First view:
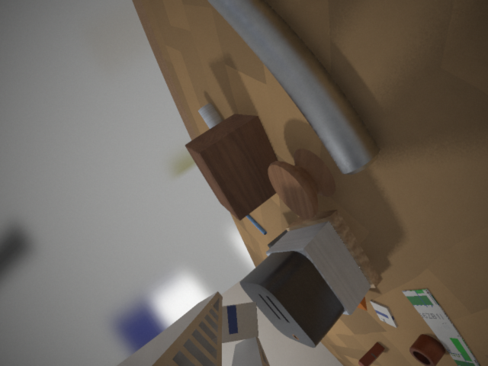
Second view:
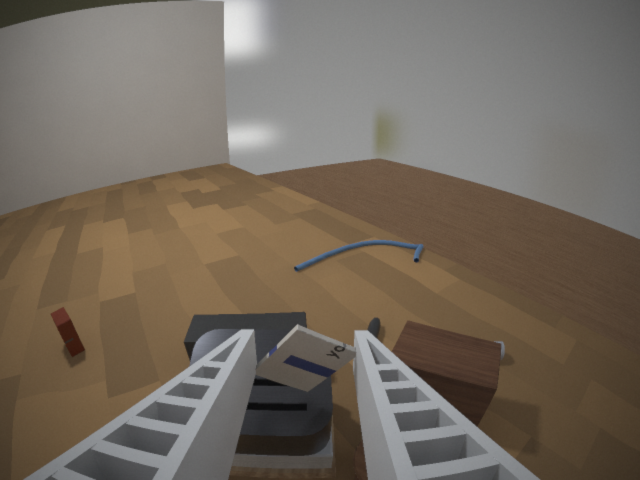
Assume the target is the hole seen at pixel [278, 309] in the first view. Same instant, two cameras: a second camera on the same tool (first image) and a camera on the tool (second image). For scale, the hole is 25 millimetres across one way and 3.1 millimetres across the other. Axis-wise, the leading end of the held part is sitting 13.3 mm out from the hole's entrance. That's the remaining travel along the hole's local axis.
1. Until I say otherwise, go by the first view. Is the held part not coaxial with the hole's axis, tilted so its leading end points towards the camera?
No
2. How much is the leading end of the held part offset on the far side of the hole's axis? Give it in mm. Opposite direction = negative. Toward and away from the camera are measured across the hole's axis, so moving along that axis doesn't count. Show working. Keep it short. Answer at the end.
The first view: leading end at (257, 319), hole at (278, 309)
The second view: leading end at (280, 381), hole at (275, 406)
Let g be the gap along the axis, d the offset away from the first view's camera, and s the offset to the right in the first view
s ≈ -5.1 mm
In the first view it looks 13.7 mm out along the axis: 0.97 g + 0.25 d = 13.7
In the second view it looks 9.1 mm out along the axis: 0.4 g + 0.9 d - 0.16 s = 9.1
Solving: g = 13.3 mm, d = 3.3 mm
Answer: 3.3
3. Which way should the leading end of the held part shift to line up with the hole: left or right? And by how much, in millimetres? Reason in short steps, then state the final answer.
Leading end at (257, 319), hole at (278, 309)
Gap along the axis ≈ 13.3 mm
Pushed straight in, it lands at (271, 305)
Its miss has a component of 7.7 px left
Scale that way ≈ 1.51 px/mm
Offset = 7.7 / 1.51 = 5.1 mm
Answer: 5.1 mm right
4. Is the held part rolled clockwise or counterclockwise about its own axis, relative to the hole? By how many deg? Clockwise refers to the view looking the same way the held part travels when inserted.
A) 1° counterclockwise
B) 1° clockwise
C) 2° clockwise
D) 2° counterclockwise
C
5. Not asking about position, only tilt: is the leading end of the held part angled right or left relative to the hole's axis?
Right
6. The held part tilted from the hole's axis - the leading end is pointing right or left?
Right
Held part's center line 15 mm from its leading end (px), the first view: (234, 323)
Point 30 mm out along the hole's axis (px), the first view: (243, 342)
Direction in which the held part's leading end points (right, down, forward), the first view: [0.94, 0.02, 0.35]
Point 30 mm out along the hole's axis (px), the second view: (265, 372)
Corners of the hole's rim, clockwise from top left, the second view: (245, 402), (306, 403), (306, 410), (245, 409)
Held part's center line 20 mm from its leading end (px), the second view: (309, 357)
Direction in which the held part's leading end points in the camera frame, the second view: [-0.56, 0.68, 0.47]
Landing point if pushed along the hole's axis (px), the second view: (283, 395)
